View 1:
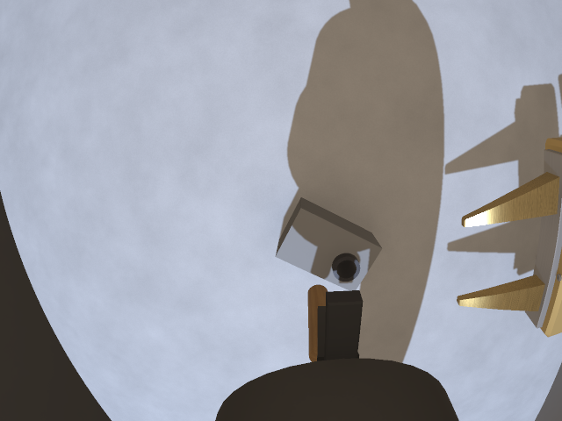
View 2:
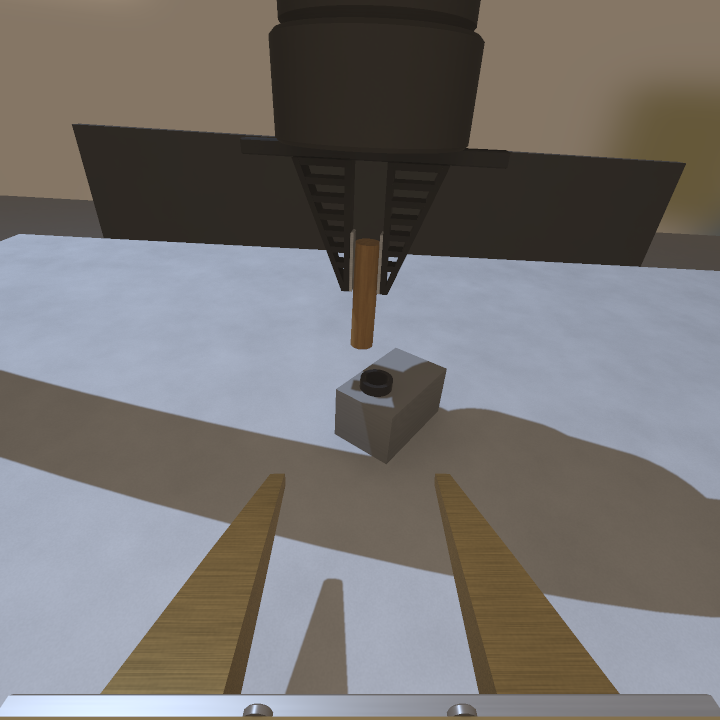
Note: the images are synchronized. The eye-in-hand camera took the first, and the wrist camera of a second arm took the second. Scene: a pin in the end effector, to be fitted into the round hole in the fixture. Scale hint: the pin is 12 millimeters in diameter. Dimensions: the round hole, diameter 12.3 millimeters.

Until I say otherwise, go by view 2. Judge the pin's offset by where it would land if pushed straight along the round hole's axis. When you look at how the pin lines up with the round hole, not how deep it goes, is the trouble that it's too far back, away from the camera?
Yes
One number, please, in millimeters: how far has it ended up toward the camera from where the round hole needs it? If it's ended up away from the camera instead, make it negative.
-19 mm
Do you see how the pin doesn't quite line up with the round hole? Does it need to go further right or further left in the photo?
It needs to go further right.
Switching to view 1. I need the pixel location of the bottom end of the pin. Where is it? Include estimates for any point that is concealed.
[317, 293]
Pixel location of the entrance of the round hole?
[346, 269]
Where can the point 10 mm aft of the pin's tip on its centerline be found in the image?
[318, 302]
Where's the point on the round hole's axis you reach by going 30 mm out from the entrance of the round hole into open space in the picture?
[354, 294]
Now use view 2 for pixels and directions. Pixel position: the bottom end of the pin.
[361, 344]
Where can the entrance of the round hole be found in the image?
[376, 378]
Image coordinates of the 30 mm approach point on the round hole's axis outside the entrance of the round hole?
[381, 326]
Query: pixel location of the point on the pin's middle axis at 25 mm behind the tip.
[364, 301]
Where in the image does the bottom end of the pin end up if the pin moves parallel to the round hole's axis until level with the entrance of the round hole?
[360, 357]
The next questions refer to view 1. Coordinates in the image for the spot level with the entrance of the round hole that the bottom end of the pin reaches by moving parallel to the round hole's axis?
[317, 286]
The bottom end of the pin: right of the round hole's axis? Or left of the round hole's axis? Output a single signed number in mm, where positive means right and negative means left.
-19
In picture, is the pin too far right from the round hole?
No
